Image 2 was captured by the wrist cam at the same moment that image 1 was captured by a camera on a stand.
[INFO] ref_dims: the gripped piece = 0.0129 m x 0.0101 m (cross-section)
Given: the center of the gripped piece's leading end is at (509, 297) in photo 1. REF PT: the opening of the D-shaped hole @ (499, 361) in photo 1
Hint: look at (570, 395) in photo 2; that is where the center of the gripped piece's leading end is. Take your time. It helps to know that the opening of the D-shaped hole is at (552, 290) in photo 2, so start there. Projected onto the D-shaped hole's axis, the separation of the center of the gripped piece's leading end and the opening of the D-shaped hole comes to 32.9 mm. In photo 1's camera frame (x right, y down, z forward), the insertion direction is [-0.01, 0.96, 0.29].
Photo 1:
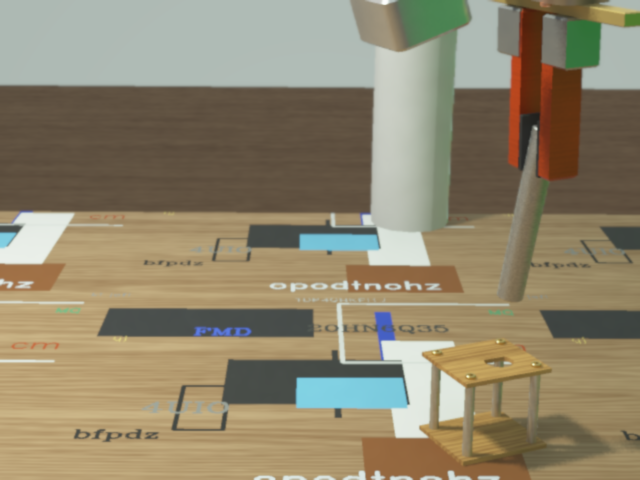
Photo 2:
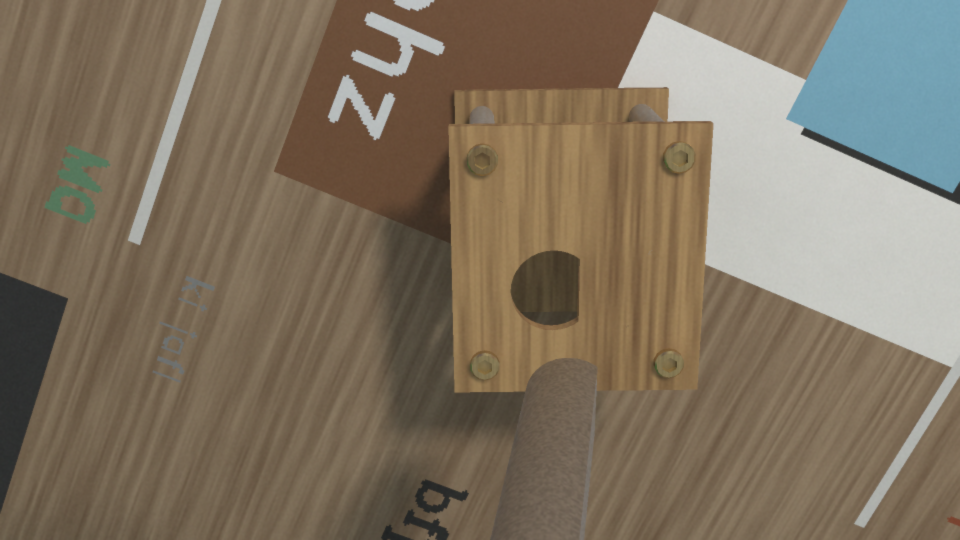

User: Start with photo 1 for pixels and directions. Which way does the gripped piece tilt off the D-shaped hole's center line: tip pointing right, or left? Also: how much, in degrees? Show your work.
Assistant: Tip at (509, 297)
50 mm back along its center line: (530, 202)
If it were straight, that would be at (515, 197)
The difference has a component of 15.3 px right
At about 2.14 px/mm, that's 15.3 / 2.14 = 7.1 mm
Its rear end leans asin(7.1 / 50) = 8° that way, so its tip points left
=> 8° left
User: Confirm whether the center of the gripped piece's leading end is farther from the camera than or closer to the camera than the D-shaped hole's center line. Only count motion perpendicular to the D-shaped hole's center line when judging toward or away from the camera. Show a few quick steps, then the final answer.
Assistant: Photo 1: tip at (509, 297), D-shaped hole at (499, 361)
Photo 2: tip at (570, 395), D-shaped hole at (552, 290)
Let g be the gap along the axis, d the offset away from photo 1's camera, and s the offset to the right in photo 1
s ≈ 3.5 mm
In photo 1 it looks 31.5 mm out along the axis: 0.93 g + 0.38 d = 31.5
In photo 2 it looks -0.6 mm across the axis (right is positive): 0.7 d - 0.71 s = -0.6
Solving: g = 32.8 mm, d = 2.7 mm
=> Farther
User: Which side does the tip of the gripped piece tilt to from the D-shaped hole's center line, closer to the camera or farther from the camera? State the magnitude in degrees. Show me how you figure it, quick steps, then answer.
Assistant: If it were straight, the gripped piece would be seen about 71° from end-on
It's seen about 65° from end-on
Its rear end leans 71 - 65 = 6° closer to the camera, so its tip points farther from the camera
=> 6° farther
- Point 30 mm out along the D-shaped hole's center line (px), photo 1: (502, 304)
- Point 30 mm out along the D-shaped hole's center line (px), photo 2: (567, 359)
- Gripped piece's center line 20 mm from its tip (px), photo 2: (558, 474)
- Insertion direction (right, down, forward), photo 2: [0.00, -0.31, 0.95]
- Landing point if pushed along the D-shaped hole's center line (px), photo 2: (554, 314)
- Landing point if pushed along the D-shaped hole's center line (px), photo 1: (506, 359)
